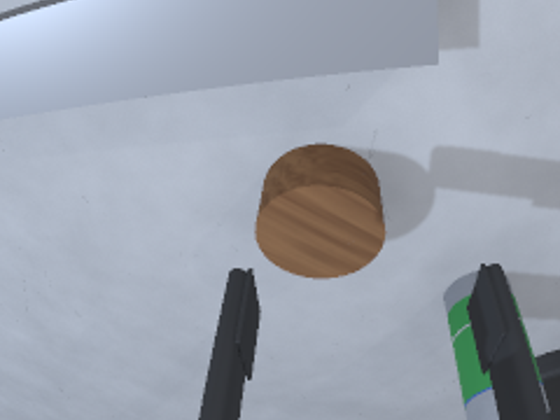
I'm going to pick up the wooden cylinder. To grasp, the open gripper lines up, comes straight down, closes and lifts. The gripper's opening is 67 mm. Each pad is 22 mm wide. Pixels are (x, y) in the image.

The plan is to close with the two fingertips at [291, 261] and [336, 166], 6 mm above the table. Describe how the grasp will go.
A finger hits the wooden cylinder on the way in.
